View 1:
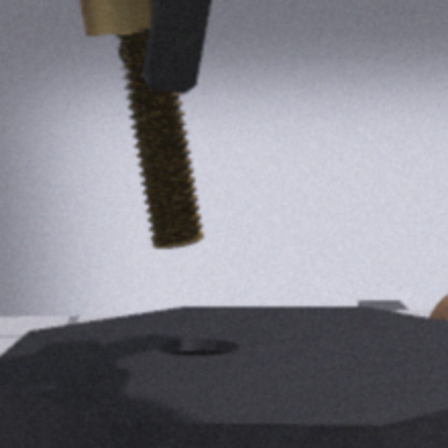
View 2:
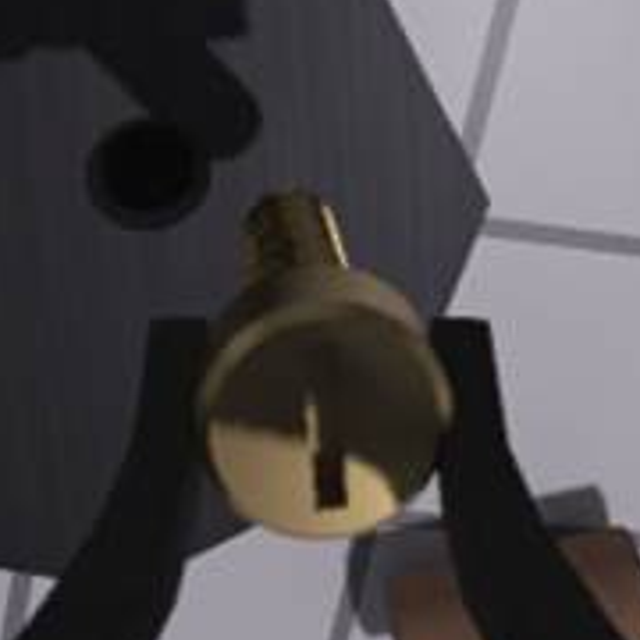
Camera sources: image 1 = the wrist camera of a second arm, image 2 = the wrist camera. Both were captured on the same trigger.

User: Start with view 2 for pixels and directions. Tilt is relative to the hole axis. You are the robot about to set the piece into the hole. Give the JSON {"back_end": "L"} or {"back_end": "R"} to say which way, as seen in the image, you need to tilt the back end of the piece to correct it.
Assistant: {"back_end": "R"}

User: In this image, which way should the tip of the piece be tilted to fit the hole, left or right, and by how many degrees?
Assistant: Left, 1.8 degrees

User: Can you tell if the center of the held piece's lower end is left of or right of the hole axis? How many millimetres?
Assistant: 16.6 mm right

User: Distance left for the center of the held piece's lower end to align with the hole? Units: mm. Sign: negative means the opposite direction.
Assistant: 16.6

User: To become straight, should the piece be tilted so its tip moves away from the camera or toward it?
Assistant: It should be tilted so its tip moves toward the camera.

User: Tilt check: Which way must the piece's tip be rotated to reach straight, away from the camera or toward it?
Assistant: The tip must be rotated 9.6° toward the camera.

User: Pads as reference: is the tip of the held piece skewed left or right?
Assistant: left

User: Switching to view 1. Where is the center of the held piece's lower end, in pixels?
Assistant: [178, 242]

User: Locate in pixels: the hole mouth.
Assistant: [198, 347]

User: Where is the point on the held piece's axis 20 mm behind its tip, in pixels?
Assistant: [162, 146]

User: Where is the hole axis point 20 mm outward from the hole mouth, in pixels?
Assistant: [197, 249]

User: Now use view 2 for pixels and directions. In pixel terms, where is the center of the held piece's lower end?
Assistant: [286, 231]

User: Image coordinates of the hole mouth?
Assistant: [148, 175]

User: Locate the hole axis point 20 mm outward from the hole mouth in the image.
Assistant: [152, 245]

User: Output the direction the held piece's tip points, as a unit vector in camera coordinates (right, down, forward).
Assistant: [-0.09, -0.16, 0.98]

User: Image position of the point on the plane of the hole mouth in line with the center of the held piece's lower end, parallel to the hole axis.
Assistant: [269, 165]

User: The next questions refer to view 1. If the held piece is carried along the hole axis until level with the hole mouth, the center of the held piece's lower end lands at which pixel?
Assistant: [180, 332]
